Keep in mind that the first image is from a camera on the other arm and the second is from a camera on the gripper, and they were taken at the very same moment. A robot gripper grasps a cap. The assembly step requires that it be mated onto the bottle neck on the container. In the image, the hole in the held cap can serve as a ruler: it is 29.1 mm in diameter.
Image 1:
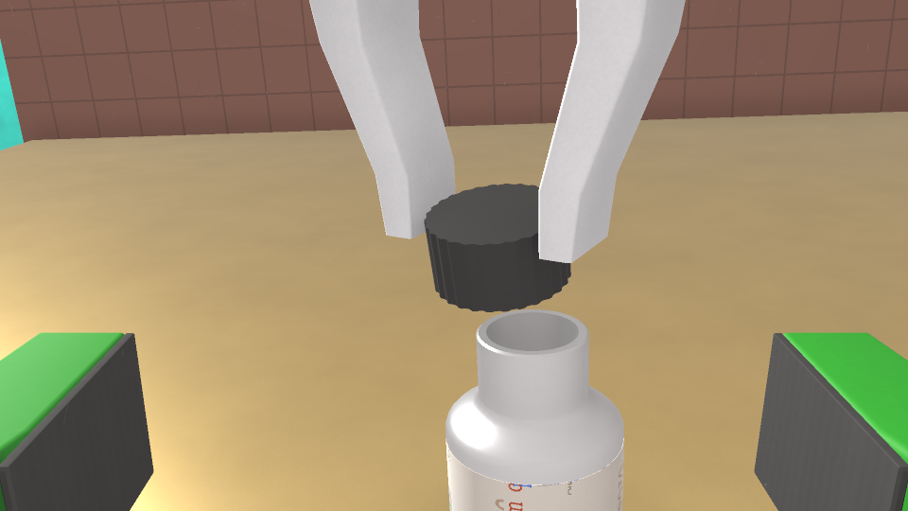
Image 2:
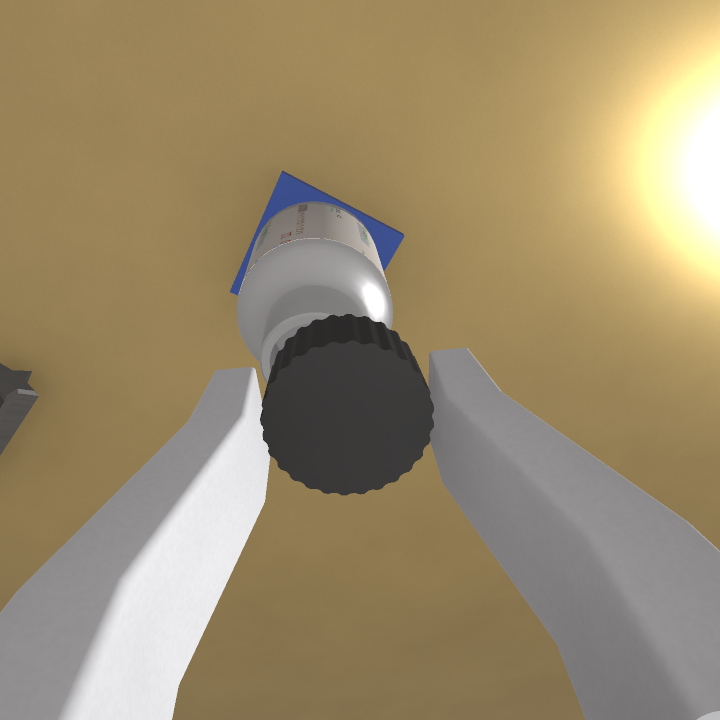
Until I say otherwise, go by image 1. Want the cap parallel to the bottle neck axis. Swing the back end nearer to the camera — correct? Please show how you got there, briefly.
If it were straight, the cap would be seen about 69° from end-on
It's seen about 61° from end-on
Its back end leans 69 - 61 = 8° nearer to the camera, so its leading end points further from the camera
Answer: No
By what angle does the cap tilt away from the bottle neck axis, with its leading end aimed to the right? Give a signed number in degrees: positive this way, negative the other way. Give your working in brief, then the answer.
Leading end at x=502, y=275
10 mm back along its center line: x=497, y=239
If it were straight, that would be at x=501, y=237
The difference has a component of 3.0 px to the left
At about 4.1 px/mm, that's 3.0 / 4.1 = 0.7 mm
Its back end leans asin(0.7 / 10) = 4° that way, so its leading end points to the right
Answer: 4
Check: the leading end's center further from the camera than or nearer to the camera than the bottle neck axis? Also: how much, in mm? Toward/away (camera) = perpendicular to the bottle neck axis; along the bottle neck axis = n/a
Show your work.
Image 1: leading end at x=502, y=275, bottle neck at x=532, y=330
Image 2: leading end at x=345, y=385, bottle neck at x=315, y=363
Let g be the gap along the axis, d the offset away from image 1's camera, and s the offset to the right in image 1
s ≈ -7.2 mm
In image 1 it looks 13.7 mm out along the axis: 0.91 g + 0.42 d + 0.01 s = 13.7
In image 2 it looks 6.7 mm across the axis (right is positive): 0.56 d - 0.83 s = 6.7
Solving: g = 14.5 mm, d = 1.3 mm
Answer: Further, 1.3 mm
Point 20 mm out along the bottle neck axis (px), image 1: x=530, y=256
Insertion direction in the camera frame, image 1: [0.05, 0.94, 0.33]
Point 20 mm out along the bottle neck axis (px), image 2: x=316, y=411
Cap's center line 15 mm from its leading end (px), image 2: x=347, y=416
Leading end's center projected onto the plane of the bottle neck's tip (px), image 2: x=342, y=353
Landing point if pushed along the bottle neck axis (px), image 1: x=503, y=328
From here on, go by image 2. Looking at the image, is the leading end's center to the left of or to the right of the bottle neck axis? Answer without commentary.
Right
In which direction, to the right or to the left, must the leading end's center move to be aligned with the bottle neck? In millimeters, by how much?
Left, 6.8 mm
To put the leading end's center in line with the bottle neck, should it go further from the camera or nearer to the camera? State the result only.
Further
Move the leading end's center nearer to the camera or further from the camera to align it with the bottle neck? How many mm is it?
Further, 2.6 mm
